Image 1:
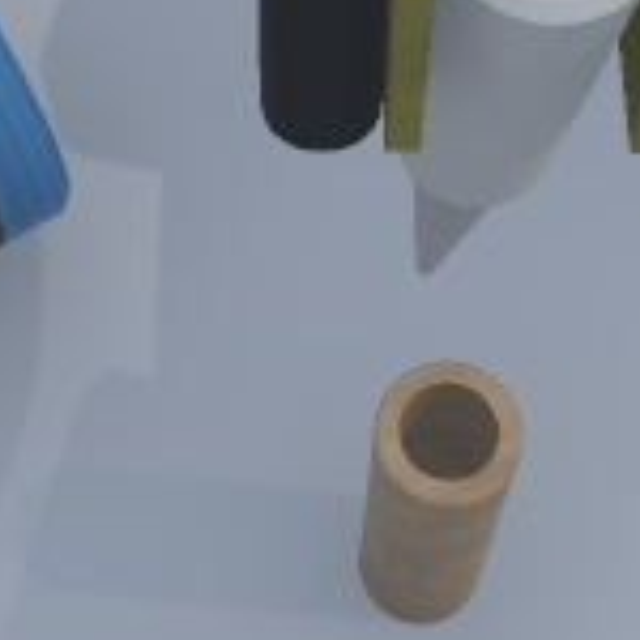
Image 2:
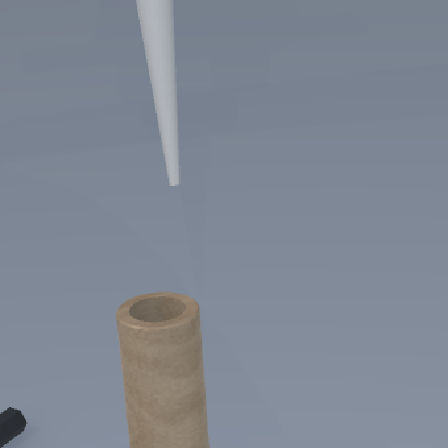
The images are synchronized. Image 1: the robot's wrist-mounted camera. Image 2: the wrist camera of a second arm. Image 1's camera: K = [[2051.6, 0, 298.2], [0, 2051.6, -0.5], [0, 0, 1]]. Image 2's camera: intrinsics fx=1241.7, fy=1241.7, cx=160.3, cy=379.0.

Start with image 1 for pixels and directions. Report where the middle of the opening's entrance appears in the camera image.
(448, 431)
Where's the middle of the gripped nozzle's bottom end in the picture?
(425, 266)
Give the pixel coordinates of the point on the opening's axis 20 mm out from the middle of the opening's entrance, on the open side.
(462, 370)
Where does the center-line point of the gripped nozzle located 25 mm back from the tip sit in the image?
(444, 213)
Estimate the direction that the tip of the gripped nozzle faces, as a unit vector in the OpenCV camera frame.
[-0.01, 0.31, 0.95]
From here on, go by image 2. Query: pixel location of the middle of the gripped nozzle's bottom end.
(174, 184)
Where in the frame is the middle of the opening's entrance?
(157, 309)
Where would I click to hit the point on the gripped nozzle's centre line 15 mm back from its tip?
(165, 99)
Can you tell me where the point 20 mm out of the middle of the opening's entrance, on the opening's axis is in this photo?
(149, 212)
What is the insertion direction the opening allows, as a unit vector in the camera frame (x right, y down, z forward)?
[0.08, 0.87, 0.49]
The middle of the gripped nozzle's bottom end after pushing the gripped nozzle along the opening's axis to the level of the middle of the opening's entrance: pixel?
(185, 324)
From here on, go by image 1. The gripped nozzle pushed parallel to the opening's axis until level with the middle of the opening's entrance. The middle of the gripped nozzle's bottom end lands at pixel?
(410, 360)
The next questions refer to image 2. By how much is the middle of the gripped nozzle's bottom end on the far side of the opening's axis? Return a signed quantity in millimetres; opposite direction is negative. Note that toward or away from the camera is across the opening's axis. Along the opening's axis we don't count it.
-7
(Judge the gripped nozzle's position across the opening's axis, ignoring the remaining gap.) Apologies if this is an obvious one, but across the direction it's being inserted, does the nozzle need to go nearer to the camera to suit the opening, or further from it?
further
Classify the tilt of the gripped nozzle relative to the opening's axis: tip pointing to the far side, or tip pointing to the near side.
near side
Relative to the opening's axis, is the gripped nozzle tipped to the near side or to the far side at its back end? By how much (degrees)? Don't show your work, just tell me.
11° to the far side
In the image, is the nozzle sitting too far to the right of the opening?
Yes
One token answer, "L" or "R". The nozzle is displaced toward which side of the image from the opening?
R
